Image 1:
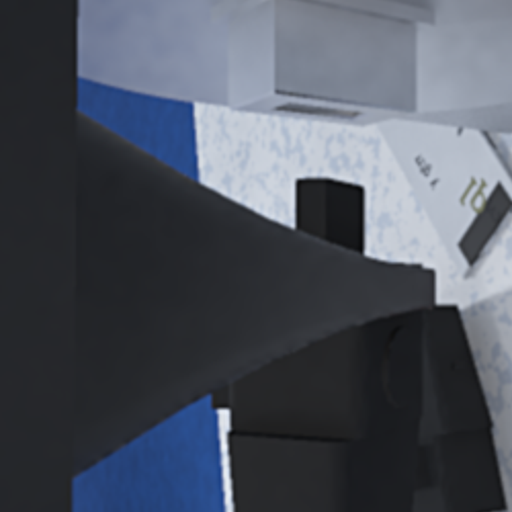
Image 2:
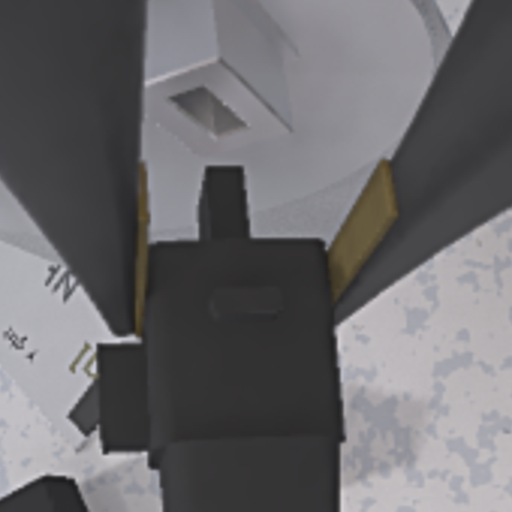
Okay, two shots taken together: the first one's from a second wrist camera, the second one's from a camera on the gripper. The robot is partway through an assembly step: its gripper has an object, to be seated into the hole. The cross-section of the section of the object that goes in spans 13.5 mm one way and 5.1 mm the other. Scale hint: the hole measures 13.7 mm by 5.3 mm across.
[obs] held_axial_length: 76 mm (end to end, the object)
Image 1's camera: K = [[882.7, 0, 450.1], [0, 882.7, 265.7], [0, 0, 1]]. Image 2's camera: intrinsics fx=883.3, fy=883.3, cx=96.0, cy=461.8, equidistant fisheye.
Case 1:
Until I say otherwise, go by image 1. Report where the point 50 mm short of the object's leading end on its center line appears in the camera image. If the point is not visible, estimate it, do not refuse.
[329, 508]
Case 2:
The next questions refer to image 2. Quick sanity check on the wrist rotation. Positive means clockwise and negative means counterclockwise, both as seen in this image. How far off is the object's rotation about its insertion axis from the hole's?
33°
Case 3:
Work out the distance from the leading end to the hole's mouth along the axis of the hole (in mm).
10.5 mm
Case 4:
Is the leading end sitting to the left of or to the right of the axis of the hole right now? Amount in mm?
right, 0.2 mm
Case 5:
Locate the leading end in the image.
[218, 186]
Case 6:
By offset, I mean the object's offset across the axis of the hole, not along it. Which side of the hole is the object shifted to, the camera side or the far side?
The far side, 1.9 mm.
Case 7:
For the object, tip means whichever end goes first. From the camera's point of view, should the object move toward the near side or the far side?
Toward the near side.
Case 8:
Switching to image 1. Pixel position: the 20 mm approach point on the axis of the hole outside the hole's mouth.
[323, 243]
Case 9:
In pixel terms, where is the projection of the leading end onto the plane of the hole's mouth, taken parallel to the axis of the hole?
[331, 113]
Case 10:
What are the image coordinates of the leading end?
[331, 181]
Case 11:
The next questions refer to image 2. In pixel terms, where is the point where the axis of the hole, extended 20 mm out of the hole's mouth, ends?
[223, 246]
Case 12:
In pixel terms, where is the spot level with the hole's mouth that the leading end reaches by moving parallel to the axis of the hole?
[211, 120]
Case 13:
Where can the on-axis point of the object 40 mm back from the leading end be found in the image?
[241, 481]
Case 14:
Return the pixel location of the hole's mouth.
[209, 114]
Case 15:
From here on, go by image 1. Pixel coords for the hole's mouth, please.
[323, 111]
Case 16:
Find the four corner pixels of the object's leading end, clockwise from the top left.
[296, 178], [325, 176], [363, 185], [336, 186]
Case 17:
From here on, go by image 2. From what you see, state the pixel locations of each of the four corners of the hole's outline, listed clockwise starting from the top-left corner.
[168, 99], [203, 87], [248, 128], [215, 138]
